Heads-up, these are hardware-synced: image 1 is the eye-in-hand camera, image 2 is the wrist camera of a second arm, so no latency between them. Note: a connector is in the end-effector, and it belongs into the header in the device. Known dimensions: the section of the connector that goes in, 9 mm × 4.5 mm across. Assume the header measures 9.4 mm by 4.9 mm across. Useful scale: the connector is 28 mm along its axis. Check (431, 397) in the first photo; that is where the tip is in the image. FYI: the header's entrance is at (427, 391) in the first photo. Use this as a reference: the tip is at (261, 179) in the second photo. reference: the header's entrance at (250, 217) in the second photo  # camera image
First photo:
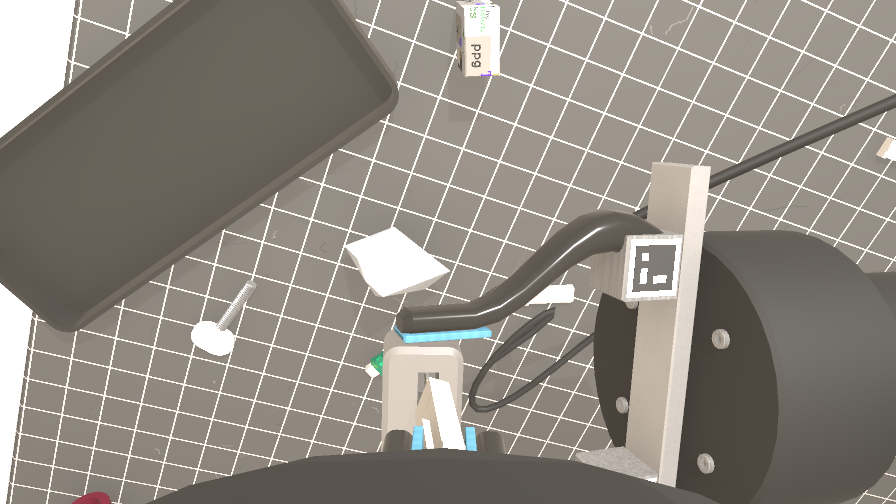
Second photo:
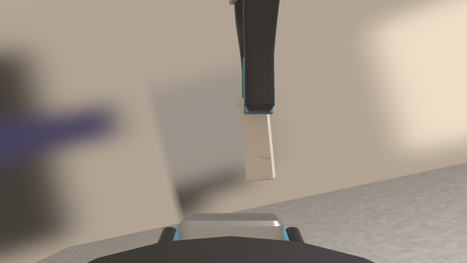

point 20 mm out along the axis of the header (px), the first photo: (432, 429)
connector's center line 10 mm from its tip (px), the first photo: (436, 421)
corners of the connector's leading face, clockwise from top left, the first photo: (428, 376), (448, 381), (434, 417), (414, 412)
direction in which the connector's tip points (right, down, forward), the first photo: [-0.11, -0.29, 0.95]
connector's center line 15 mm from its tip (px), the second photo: (256, 135)
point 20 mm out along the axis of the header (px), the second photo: (249, 157)
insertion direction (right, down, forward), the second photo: [0.00, 1.00, -0.07]
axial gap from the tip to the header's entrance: 12.4 mm
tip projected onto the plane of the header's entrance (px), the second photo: (261, 217)
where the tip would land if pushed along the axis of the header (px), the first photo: (428, 375)

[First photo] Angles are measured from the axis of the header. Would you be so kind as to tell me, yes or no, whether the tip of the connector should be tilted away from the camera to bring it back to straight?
Yes

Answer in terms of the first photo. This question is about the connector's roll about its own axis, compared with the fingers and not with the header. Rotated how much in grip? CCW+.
-20°

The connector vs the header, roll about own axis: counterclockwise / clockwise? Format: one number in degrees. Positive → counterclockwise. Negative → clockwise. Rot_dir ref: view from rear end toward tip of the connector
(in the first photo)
-18

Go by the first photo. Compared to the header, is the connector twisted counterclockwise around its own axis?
no

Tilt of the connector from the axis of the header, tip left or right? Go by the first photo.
left

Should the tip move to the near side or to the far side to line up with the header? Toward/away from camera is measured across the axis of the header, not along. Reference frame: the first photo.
far side

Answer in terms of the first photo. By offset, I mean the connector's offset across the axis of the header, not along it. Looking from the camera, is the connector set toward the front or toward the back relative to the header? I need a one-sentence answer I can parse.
It is set toward the front.

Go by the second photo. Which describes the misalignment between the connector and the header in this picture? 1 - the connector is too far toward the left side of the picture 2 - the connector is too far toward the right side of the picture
2

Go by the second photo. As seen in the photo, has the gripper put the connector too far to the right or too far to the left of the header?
It has put it too far to the right.
